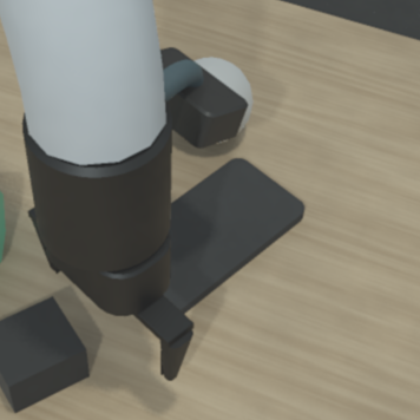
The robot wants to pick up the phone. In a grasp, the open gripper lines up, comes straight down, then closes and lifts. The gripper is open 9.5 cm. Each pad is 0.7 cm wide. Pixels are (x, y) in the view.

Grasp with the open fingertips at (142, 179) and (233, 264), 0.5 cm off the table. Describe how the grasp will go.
A finger hits the phone on the way in.
